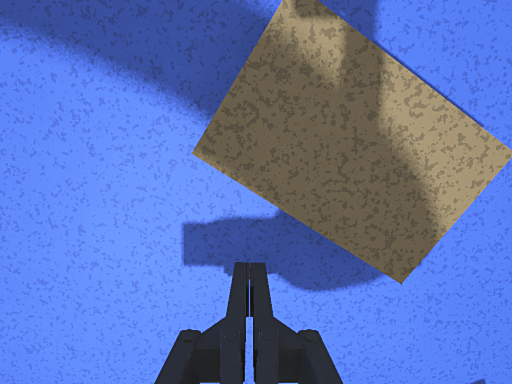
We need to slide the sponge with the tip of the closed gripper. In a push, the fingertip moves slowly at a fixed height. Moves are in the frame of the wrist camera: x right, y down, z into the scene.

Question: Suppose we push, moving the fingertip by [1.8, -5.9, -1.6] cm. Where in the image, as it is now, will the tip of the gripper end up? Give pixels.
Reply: [290, 156]

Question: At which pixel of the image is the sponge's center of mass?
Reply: [343, 148]

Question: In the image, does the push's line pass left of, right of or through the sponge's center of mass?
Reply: Left of it

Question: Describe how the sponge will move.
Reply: It slides, and turns clockwise by about 20° (seen from above).
